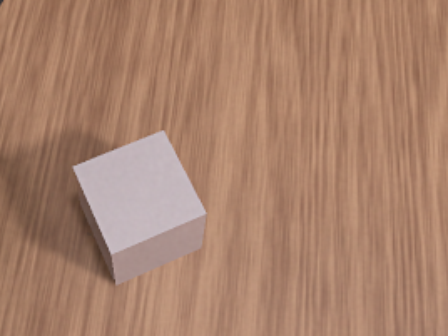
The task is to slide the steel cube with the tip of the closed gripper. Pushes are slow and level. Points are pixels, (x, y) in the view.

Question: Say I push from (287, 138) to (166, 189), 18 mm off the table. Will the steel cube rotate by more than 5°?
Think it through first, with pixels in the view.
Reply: In the view, it goes mostly left.
The center of mass is at (139, 208). Projected to the push's height, it's at (139, 199).
The push's line passes through the center of mass.
Pushing left, through the center of mass, slides it with almost no turn.
Answer: No.
